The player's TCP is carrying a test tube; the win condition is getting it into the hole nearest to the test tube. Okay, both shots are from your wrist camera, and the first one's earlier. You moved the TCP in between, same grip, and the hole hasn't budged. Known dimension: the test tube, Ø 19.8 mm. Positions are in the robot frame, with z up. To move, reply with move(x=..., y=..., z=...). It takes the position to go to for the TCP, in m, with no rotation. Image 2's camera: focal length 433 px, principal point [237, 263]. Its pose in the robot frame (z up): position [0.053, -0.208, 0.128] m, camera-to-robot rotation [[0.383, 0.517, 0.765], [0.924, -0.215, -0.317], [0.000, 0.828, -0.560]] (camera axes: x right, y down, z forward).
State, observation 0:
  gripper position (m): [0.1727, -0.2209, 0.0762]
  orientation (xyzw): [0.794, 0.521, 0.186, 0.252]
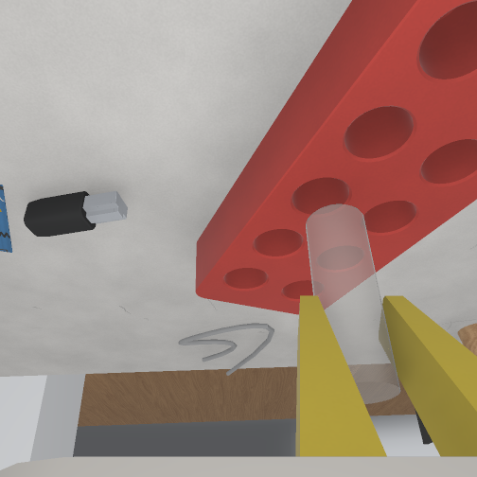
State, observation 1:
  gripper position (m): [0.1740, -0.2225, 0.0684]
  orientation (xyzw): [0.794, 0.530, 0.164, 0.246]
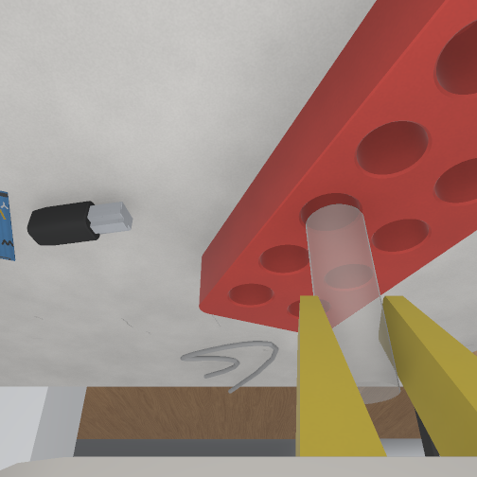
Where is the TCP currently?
[0.1740, -0.2225, 0.0684]
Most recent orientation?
[0.794, 0.530, 0.164, 0.246]
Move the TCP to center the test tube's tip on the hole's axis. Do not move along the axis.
move(x=0.1737, y=-0.2234, z=0.0684)
